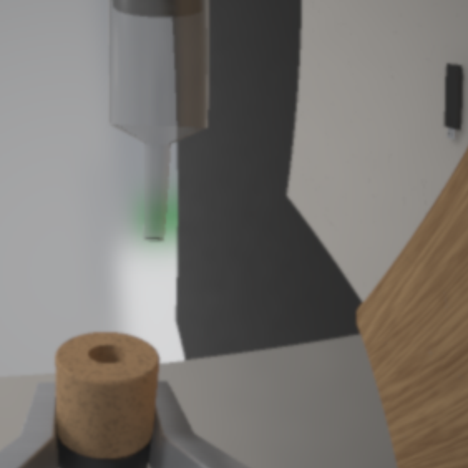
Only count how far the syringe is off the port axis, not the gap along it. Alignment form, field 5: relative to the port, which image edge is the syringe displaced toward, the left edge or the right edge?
Right edge

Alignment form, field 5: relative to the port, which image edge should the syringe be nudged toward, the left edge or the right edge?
Left edge

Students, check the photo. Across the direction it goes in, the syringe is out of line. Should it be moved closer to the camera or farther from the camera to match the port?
Closer
